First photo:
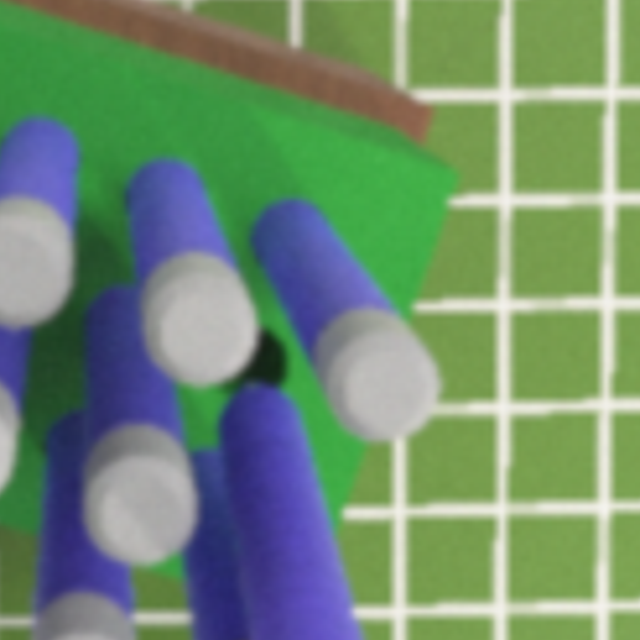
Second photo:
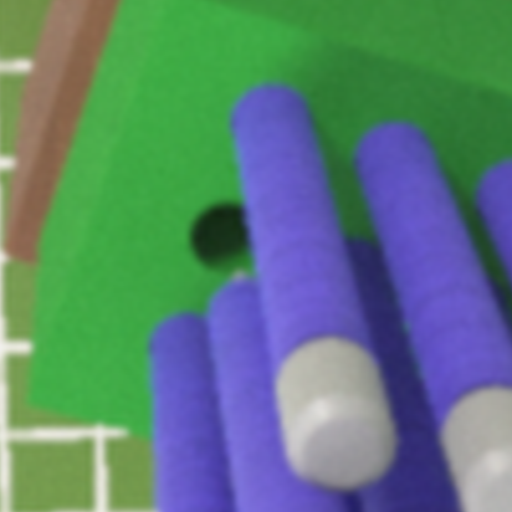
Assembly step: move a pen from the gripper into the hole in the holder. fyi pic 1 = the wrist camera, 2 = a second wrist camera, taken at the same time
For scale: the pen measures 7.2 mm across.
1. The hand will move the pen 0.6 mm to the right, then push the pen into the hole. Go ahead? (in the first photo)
No. Tilt the pen's tail end 6 degrees toward the top of the picture, pivoting on its leading end. Then make that move, and slide it straight in.
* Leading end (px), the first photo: [249, 384]
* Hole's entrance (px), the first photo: [249, 364]
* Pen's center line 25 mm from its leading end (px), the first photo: [271, 485]
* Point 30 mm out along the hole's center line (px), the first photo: [278, 444]
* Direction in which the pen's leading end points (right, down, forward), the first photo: [-0.03, -0.24, 0.97]
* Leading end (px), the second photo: [240, 274]
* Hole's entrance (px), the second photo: [228, 237]
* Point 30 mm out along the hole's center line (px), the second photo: [248, 383]
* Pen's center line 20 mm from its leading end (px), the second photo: [257, 353]
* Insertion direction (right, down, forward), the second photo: [-0.02, -0.34, 0.94]
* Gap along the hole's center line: 8.5 mm
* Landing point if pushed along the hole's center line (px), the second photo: [235, 237]
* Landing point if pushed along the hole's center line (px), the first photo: [242, 363]

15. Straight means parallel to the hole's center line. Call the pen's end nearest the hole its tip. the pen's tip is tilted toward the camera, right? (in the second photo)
no
